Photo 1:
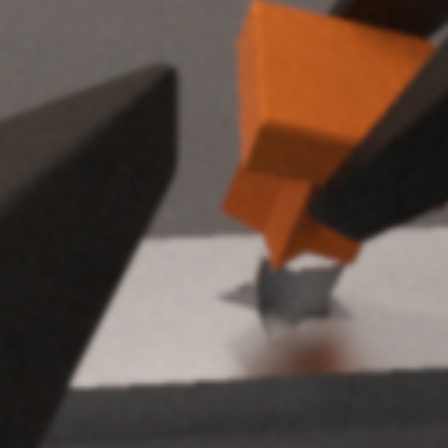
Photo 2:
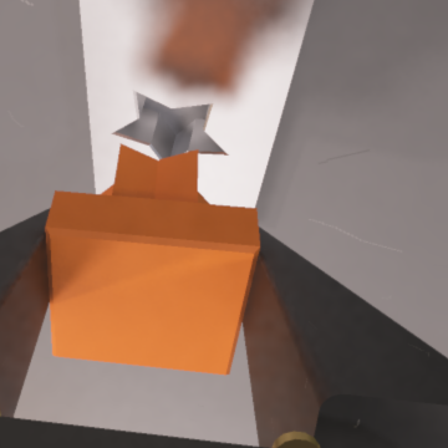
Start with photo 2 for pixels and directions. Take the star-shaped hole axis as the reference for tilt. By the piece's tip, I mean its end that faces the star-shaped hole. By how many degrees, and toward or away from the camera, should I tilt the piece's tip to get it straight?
18 degrees, toward the camera.

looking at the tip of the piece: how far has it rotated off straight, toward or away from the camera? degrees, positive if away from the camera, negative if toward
+18°

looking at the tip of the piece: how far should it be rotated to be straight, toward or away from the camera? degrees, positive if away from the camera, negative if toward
-18°

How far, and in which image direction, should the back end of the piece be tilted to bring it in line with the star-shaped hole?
6° to the left
